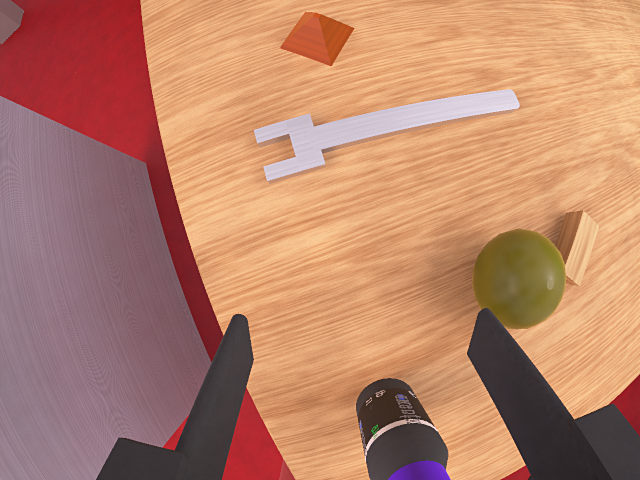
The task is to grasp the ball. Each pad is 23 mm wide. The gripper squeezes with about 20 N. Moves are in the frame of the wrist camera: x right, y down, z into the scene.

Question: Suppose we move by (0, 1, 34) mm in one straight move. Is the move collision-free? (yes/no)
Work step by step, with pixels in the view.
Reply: Path of the gripper's tip: (366, 339) to (356, 317)
Height above the table: 77 mm to 43 mm
Nothing is in the way.
Answer: yes

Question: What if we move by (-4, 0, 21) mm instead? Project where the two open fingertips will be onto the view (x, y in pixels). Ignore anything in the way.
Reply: (253, 323) and (442, 320)
